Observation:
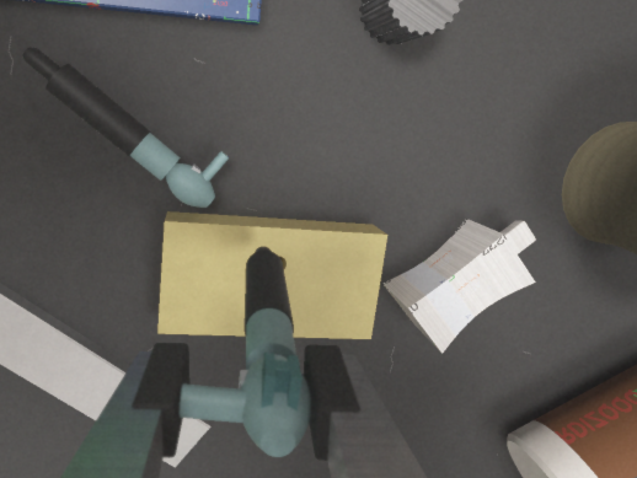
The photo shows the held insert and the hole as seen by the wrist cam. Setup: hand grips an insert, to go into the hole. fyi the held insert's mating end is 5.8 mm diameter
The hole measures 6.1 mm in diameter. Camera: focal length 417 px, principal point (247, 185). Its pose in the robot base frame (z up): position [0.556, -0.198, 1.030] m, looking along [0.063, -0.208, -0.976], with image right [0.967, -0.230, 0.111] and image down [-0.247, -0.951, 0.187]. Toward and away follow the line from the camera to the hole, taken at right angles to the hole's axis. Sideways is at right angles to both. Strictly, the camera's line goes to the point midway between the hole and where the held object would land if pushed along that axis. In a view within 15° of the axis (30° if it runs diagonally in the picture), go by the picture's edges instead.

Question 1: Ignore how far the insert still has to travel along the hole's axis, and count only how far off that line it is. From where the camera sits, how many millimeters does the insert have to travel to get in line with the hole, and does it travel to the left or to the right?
2.8 mm, to the right
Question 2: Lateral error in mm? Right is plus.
-2.8 mm
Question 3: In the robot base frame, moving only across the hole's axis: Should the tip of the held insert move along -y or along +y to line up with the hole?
-y
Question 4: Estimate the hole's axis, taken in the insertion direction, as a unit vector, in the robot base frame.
[0.00, 0.00, -1.00]
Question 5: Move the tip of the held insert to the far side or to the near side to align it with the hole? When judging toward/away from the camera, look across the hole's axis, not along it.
far side
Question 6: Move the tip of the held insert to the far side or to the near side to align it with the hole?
far side
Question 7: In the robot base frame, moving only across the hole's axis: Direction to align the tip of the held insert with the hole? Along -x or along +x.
+x
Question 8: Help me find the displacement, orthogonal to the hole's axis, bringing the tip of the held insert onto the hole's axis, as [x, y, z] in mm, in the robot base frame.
[4.7, -9.7, 0.0]
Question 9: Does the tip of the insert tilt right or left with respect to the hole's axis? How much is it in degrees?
right, 7°
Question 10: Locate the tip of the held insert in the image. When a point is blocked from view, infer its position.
(263, 252)
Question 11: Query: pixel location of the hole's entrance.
(277, 264)
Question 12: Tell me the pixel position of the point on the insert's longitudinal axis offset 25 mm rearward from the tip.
(266, 289)
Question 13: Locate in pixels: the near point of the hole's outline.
(274, 257)
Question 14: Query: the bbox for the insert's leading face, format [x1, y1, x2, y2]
[256, 246, 269, 258]
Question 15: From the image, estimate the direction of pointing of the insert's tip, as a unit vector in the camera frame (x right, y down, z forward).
[0.01, -0.23, 0.97]
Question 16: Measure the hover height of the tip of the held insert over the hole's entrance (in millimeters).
10.1 mm
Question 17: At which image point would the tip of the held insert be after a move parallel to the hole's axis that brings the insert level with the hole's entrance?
(258, 242)
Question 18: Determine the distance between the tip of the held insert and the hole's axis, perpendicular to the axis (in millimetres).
10.7 mm
